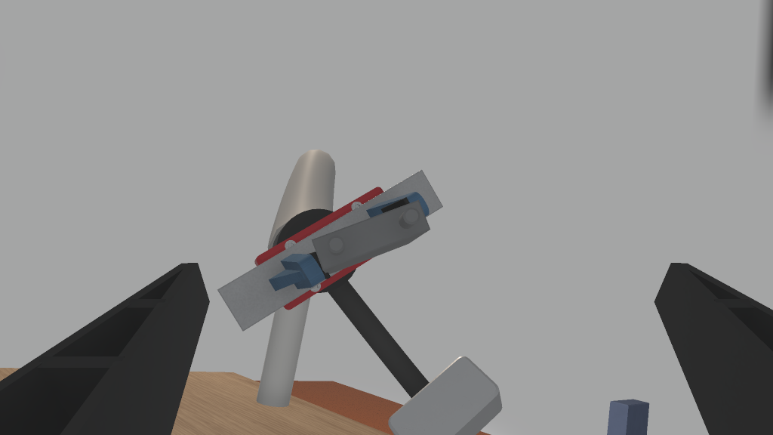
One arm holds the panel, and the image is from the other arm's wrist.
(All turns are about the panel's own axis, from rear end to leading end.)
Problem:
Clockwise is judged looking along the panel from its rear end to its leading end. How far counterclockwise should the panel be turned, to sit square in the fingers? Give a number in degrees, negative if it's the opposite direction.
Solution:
-11
